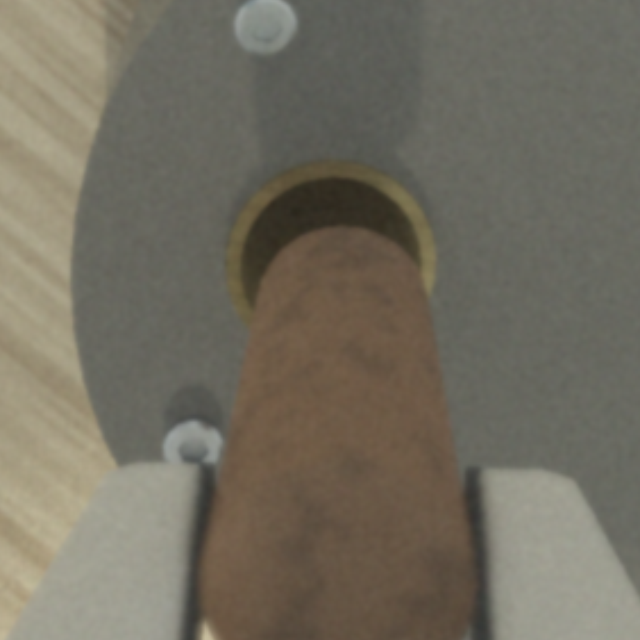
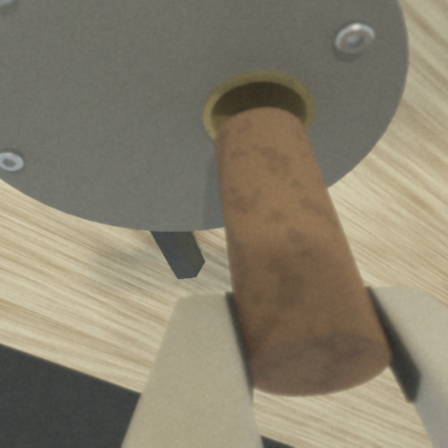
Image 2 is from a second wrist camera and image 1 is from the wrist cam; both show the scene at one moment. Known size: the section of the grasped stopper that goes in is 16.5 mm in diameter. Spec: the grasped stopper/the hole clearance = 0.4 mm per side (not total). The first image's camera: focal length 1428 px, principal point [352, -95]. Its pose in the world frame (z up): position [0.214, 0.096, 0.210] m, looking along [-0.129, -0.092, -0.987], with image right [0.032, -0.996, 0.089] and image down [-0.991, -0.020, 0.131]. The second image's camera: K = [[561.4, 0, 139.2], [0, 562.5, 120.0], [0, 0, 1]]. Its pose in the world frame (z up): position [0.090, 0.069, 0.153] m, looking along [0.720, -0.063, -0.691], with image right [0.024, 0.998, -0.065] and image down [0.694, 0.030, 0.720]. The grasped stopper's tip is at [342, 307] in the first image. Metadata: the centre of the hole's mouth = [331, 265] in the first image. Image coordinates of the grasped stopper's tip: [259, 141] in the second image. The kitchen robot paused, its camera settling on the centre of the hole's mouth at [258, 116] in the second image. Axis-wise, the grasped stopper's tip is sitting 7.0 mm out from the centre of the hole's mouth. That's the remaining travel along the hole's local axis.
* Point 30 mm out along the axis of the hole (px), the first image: [361, 420]
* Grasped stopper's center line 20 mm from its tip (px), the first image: [340, 429]
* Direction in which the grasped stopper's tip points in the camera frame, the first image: [0.00, -0.18, 0.98]
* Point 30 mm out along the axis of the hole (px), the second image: [275, 266]
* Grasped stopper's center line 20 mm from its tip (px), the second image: [283, 239]
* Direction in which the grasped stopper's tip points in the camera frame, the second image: [-0.02, -0.68, 0.73]
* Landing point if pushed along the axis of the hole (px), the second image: [255, 112]
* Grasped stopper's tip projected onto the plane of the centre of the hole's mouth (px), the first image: [336, 277]
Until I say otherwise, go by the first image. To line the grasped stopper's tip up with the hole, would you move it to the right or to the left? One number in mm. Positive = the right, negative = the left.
-0.3
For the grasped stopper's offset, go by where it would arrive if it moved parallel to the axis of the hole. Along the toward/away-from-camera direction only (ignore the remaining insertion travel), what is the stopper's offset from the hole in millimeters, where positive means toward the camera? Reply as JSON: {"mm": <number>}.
{"mm": -1.3}
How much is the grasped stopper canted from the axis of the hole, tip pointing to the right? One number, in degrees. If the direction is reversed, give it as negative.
6
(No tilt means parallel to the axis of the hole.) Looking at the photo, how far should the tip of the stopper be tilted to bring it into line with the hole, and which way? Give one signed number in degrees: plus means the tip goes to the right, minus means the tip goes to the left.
-6°
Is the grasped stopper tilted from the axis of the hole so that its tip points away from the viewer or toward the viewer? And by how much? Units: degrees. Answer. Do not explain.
2° toward
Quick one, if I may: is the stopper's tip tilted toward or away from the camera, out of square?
Toward
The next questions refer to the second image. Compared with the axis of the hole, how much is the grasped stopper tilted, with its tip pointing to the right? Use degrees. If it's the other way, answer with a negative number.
-6
